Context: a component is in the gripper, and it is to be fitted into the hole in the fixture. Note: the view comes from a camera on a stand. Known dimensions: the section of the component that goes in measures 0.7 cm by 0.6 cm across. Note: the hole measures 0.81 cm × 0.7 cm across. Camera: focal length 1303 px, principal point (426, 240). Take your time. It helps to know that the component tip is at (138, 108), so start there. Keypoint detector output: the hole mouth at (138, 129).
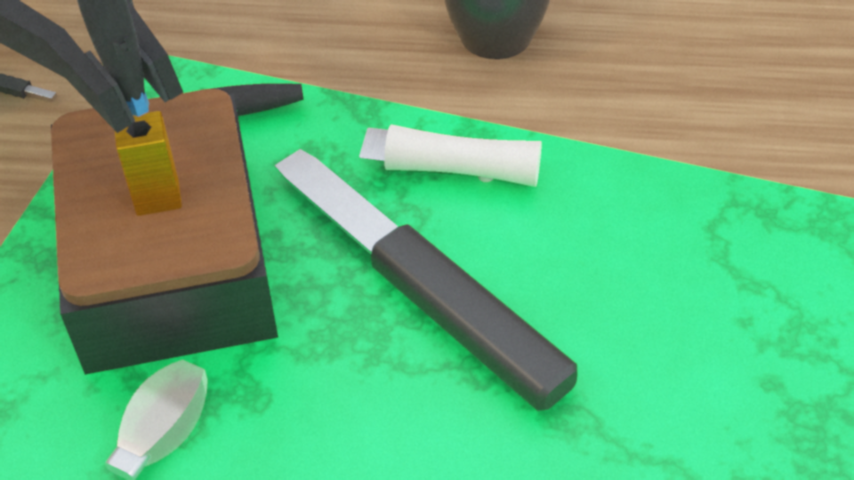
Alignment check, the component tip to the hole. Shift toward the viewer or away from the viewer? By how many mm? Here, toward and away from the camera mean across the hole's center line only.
Away, 3.7 mm
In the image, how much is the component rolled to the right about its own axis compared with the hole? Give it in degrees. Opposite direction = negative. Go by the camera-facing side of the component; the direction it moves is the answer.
23
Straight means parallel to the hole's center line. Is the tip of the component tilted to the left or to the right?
The tip is tilted to the right.
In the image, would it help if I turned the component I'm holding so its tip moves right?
No
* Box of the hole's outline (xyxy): [126, 120, 151, 137]
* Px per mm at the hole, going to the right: 3.3
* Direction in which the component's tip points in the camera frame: [0.07, 0.63, 0.78]
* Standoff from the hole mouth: 11.7 mm
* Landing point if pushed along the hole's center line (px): (146, 135)
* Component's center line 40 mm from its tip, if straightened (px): (111, 6)
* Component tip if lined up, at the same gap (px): (131, 102)
